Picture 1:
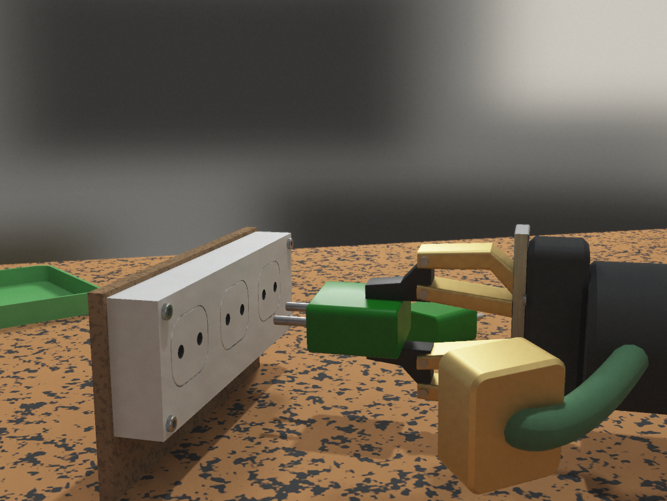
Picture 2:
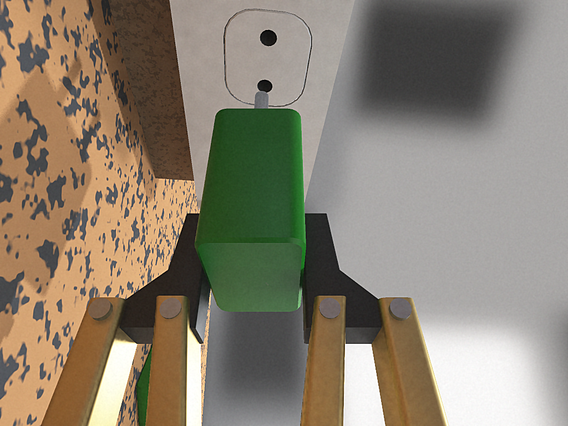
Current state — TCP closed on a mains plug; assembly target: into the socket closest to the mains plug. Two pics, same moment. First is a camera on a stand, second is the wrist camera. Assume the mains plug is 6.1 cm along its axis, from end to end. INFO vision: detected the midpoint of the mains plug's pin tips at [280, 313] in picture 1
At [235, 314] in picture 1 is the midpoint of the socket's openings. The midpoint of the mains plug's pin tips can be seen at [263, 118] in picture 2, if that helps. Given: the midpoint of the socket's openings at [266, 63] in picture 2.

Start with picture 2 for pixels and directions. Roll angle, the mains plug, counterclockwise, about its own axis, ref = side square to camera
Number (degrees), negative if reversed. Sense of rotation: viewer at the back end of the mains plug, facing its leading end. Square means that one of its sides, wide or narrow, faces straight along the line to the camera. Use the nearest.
5
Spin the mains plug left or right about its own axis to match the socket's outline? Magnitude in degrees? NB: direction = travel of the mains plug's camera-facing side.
6° right
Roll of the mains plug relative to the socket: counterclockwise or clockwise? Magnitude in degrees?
6° counterclockwise
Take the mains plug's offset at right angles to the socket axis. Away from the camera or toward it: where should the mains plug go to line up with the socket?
Toward it
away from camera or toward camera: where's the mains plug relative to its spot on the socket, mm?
away from camera, 7.9 mm
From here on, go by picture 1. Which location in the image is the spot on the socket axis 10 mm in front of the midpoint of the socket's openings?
[254, 315]
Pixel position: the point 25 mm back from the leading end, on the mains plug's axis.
[330, 316]
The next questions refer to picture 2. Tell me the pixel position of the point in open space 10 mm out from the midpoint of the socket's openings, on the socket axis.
[265, 80]
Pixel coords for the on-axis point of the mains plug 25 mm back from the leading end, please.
[260, 173]
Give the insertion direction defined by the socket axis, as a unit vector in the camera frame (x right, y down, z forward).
[0.00, -0.81, 0.58]
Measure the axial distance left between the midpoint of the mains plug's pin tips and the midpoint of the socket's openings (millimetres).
20.4
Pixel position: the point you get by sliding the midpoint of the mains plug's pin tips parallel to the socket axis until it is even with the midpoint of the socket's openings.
[265, 82]
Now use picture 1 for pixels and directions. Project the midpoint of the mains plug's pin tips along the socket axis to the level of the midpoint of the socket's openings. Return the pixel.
[240, 310]
